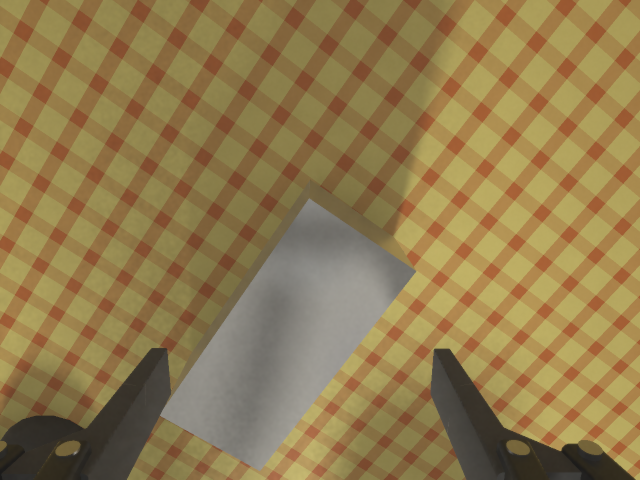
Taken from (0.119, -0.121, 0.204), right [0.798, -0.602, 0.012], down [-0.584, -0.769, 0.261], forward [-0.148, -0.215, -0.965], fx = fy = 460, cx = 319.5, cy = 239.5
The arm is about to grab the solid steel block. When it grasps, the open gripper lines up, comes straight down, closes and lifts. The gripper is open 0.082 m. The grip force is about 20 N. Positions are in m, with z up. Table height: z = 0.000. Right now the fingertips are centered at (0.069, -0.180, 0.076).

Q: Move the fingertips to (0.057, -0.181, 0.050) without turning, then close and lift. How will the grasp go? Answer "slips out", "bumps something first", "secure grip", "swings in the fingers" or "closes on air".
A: closes on air

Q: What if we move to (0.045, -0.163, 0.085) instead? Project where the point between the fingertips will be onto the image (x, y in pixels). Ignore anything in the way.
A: (197, 392)

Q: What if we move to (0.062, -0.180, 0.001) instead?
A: (293, 294)

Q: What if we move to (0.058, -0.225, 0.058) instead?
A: (350, 447)

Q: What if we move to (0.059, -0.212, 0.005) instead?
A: (327, 350)

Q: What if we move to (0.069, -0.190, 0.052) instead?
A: (319, 356)

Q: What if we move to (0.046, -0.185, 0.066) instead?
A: (254, 403)

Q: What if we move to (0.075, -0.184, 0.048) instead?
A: (322, 330)
